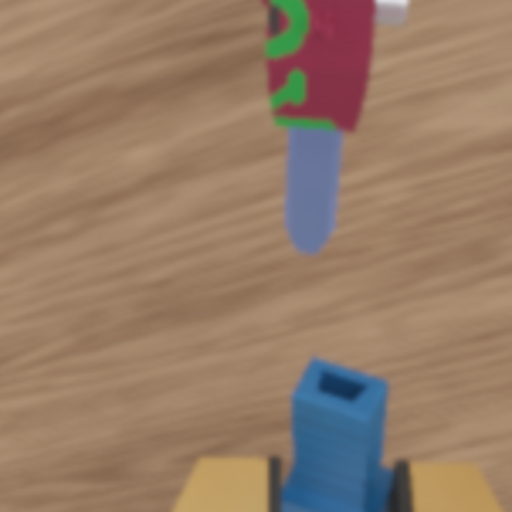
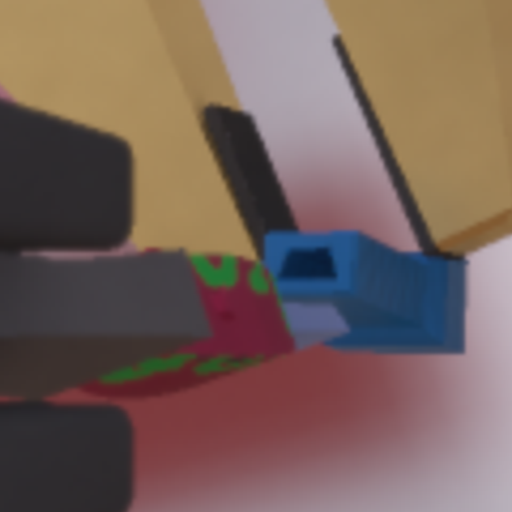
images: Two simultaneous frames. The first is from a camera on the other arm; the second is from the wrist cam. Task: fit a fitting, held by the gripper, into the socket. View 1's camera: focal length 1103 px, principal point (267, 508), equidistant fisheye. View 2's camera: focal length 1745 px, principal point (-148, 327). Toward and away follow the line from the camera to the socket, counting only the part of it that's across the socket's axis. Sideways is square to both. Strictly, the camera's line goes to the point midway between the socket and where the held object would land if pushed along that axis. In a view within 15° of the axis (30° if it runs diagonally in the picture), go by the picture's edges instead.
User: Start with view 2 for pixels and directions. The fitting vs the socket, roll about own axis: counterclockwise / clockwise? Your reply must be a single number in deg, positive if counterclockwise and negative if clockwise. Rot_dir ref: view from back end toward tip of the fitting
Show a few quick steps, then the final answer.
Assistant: Across its tip, its midline runs from (324, 319) to (329, 334)
Matched to the socket, that would run from (327, 319) to (327, 335)
So it's rolled about 19° counterclockwise
Answer: 19

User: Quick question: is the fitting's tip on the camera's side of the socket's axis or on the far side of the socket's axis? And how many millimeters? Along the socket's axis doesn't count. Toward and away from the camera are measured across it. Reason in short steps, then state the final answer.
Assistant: View 2: tip at (327, 327), socket at (307, 263)
View 1: tip at (308, 249), socket at (340, 386)
Let g be the gap along the axis, d the offset away from view 2's camera, and s the offset downward in view 2
s ≈ 3.9 mm
In view 2 it looks -3.2 mm out along the axis: 0.42 g + 0.91 d - 0.03 s = -3.2
In view 1 it looks 12.6 mm out along the axis: 0.62 g - 0.54 d + 0.58 s = 12.6
Solving: g = 9.8 mm, d = -7.9 mm
Answer: camera's side, 7.9 mm

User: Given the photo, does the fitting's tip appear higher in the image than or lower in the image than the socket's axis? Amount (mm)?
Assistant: lower, 3.9 mm

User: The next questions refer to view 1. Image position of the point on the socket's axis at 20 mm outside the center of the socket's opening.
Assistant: (343, 234)

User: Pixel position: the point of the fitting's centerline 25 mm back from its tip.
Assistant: (323, 4)

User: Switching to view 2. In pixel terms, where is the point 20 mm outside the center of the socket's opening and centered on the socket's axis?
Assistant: (197, 214)

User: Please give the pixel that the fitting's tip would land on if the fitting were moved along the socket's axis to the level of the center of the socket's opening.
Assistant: (376, 346)

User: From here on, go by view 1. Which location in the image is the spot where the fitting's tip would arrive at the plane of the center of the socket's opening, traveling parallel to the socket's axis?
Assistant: (309, 319)

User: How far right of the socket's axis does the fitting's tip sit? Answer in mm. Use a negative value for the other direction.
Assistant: -3.0

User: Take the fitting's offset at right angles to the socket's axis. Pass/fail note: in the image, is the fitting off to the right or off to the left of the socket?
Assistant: Off to the left
